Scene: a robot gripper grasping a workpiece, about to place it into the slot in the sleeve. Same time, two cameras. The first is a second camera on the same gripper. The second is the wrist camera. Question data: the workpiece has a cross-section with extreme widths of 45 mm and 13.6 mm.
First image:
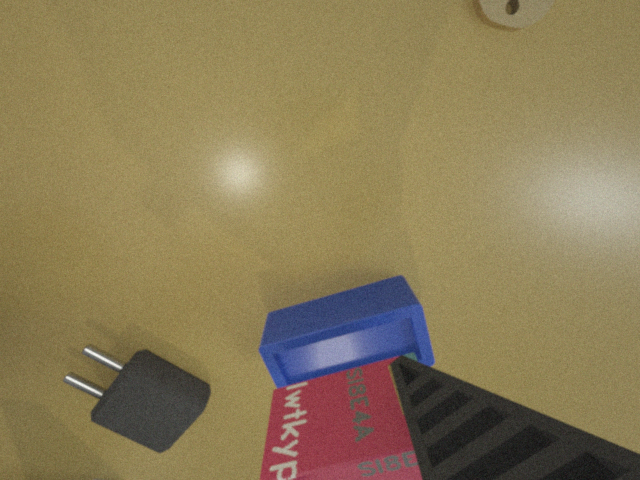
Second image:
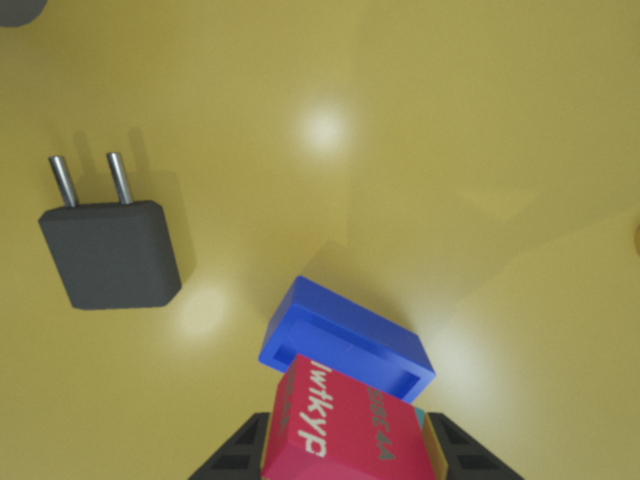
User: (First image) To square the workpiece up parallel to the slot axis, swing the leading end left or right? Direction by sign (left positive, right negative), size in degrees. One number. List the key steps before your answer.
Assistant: Leading end at (347, 385)
20 mm back along its center line: (356, 451)
If it were straight, that would be at (356, 451)
The difference has a component of 0.0 px right
At about 3.98 px/mm, that's 0.0 / 3.98 = 0.0 mm
Its rear end leans asin(0.0 / 20) = 0° that way
Answer: 0
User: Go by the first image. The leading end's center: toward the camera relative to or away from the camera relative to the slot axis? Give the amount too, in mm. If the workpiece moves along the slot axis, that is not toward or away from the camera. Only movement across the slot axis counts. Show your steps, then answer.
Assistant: The first image: leading end at (347, 385), slot at (348, 357)
The second image: leading end at (351, 396), slot at (347, 368)
Let g be the gap along the axis, d the offset away from the first image's camera, and s the offset to the right in the first image
s ≈ -1.4 mm
In the first image it looks 8.3 mm out along the axis: 0.68 g + 0.73 d + 0.01 s = 8.3
In the second image it looks 0.5 mm across the axis (right is positive): -0.71 d + 0.7 s = 0.5
Solving: g = 14.5 mm, d = -2.1 mm
Answer: 2.1 mm toward
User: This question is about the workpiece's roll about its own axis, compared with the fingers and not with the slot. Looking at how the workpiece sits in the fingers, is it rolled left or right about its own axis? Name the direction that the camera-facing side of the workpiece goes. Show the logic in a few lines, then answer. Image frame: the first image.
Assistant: Across its leading end, its midline runs from (282, 402) to (416, 368)
Square in the fingers, that would run from (301, 423) to (399, 343)
So it's rolled about 29° right
Answer: Right
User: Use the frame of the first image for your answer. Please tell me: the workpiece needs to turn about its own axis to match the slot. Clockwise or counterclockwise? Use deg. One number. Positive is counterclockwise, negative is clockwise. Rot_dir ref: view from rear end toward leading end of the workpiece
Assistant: -1
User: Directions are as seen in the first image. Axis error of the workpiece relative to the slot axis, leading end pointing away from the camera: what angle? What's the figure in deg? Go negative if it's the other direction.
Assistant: 0
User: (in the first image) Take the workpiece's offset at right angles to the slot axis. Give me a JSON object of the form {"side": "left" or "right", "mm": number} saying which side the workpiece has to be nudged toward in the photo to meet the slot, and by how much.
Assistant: {"side": "right", "mm": 1.4}
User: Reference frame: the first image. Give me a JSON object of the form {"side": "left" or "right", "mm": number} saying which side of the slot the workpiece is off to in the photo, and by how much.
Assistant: {"side": "left", "mm": 1.4}
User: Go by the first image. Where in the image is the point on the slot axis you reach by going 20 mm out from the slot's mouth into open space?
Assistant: (355, 406)
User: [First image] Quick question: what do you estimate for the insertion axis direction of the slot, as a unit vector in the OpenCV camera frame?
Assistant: [-0.01, -0.35, 0.94]
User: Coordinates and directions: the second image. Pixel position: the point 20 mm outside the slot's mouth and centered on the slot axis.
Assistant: (352, 418)
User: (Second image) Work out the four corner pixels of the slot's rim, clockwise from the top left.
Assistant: (298, 318), (421, 377), (390, 412), (272, 358)
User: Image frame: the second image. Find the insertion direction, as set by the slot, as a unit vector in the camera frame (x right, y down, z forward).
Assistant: [0.02, -0.34, 0.94]
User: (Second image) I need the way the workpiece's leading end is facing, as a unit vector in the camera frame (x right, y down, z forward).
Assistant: [0.02, -0.34, 0.94]
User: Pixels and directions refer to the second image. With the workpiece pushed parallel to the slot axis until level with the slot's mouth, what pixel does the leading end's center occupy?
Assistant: (348, 362)
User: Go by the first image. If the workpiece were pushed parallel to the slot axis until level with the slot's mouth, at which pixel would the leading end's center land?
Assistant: (343, 353)
